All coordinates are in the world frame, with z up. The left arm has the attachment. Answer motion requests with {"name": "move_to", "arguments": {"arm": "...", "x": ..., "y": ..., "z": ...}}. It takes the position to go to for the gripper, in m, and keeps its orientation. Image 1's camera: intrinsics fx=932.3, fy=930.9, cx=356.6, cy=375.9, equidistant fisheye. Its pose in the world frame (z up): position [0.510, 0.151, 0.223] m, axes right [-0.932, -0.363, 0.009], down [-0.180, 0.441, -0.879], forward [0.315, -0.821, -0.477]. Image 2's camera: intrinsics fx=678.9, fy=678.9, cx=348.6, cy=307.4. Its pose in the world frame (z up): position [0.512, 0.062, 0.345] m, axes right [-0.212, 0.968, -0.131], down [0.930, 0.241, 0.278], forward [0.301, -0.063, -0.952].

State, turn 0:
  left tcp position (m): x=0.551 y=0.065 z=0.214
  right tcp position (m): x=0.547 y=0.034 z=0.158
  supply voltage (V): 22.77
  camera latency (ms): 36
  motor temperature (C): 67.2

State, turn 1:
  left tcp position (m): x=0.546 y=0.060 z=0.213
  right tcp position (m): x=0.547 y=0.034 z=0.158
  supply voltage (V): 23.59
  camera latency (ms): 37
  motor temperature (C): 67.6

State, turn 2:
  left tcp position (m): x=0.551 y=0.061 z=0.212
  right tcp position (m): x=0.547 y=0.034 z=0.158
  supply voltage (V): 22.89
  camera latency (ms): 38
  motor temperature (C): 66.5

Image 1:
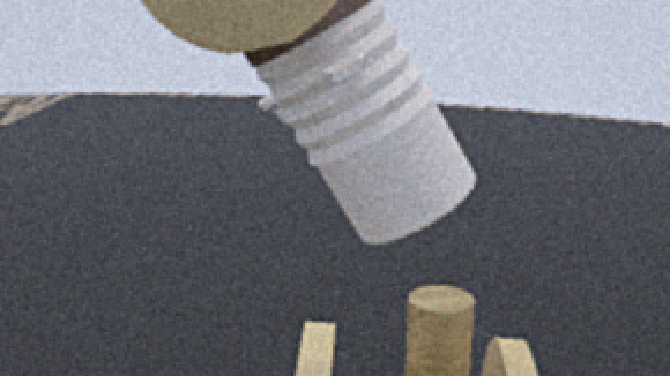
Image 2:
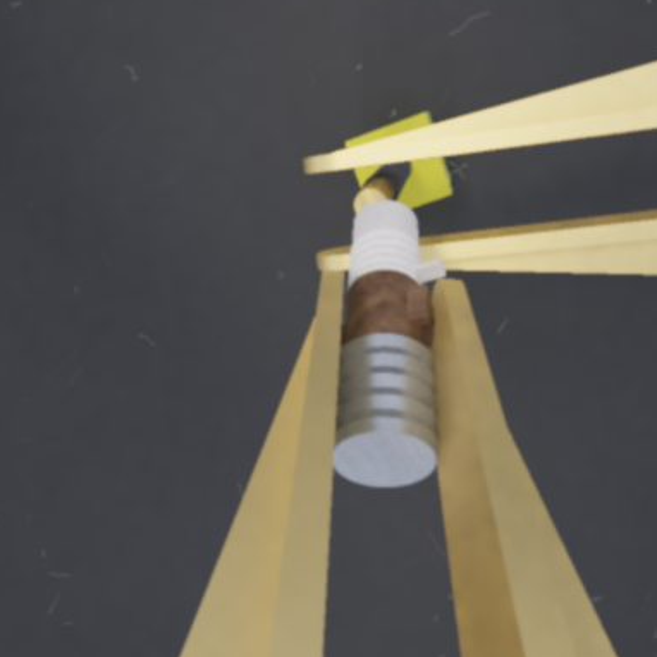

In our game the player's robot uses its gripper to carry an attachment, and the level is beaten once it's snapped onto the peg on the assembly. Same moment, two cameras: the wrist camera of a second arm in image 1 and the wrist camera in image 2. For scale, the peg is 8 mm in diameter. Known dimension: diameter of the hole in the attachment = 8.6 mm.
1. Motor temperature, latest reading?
66.5 C
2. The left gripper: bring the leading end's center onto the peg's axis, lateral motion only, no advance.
{"name": "move_to", "arguments": {"arm": "left", "x": 0.549, "y": 0.056, "z": 0.212}}
